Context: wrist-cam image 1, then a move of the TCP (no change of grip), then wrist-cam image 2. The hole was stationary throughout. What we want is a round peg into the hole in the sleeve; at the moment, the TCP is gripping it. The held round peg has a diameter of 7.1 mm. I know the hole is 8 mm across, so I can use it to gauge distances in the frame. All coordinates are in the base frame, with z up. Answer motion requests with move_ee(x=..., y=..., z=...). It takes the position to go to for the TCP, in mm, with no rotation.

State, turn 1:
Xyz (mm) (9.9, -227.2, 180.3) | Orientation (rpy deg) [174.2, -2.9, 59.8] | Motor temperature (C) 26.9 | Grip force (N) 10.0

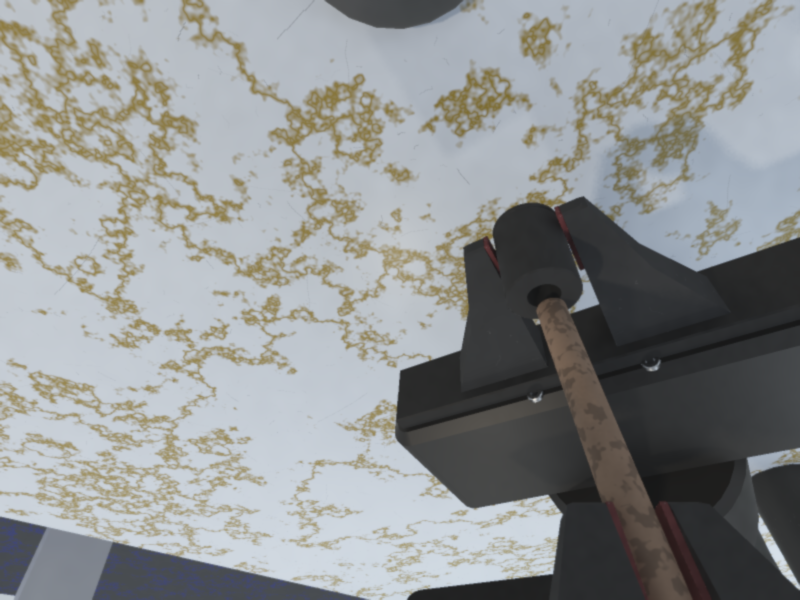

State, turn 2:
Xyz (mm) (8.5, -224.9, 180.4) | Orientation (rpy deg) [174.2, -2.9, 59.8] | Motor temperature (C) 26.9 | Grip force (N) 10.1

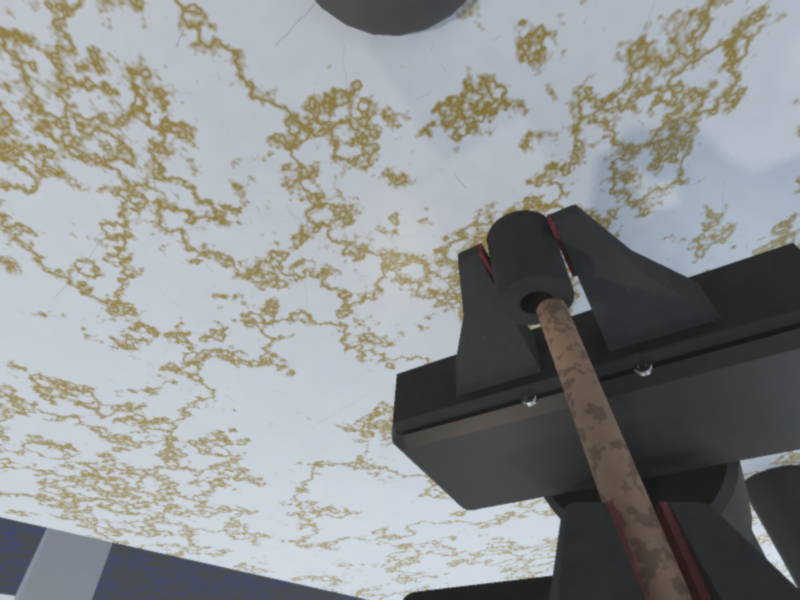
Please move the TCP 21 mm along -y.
move_ee(x=8.5, y=-245.9, z=180.4)
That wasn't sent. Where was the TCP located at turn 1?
(9.9, -227.2, 180.3)
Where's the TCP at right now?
(8.5, -224.9, 180.4)
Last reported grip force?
10.1 N
